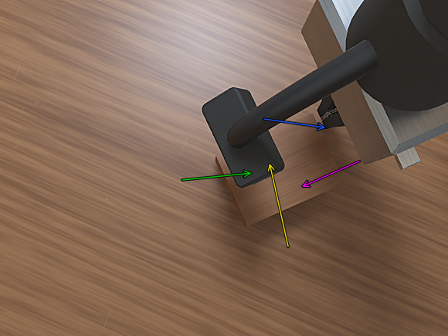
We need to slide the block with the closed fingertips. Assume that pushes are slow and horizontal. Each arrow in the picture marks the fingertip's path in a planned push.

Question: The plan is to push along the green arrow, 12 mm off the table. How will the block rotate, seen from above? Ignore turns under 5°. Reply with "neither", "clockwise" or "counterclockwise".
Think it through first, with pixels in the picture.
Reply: The push goes from (182, 179) to (250, 173).
In the picture, it goes mostly right.
The center of mass is at (277, 171).
The push's line passes through the center of mass.
Pushing right, through the center of mass, slides it with almost no turn.
Answer: neither
